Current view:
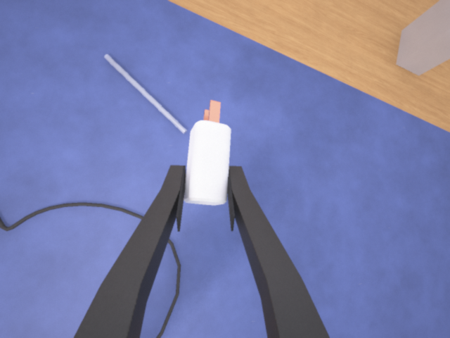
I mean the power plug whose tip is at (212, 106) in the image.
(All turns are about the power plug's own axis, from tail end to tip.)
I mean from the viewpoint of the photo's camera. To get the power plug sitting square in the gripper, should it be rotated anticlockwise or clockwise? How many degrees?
anticlockwise, 15.7 deg
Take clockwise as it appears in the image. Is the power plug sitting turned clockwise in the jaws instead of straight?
yes
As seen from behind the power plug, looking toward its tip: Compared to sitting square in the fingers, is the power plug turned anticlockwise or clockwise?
clockwise
